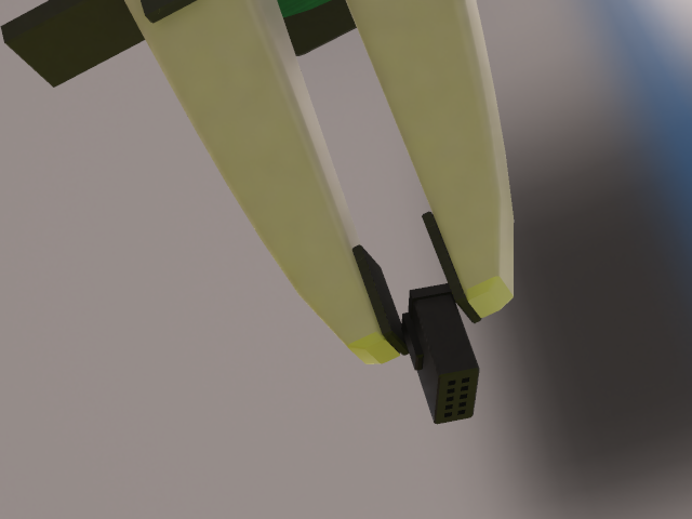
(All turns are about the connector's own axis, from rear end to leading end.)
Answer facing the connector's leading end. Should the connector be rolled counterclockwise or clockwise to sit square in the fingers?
Counterclockwise
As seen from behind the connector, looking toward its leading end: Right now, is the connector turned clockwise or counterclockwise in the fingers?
Counterclockwise
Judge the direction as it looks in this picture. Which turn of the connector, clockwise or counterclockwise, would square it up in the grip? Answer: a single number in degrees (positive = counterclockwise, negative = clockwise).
25
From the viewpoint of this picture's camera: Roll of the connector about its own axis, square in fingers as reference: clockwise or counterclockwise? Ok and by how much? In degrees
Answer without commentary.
25° clockwise
